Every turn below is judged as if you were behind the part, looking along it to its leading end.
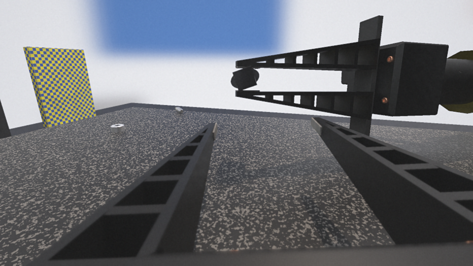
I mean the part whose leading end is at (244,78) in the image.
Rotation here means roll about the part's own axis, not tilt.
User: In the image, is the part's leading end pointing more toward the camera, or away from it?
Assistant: Toward
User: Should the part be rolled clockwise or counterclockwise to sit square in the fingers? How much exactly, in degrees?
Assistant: Counterclockwise, 19°
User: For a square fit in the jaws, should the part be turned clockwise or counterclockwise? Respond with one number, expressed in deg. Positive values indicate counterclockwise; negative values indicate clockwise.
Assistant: 19
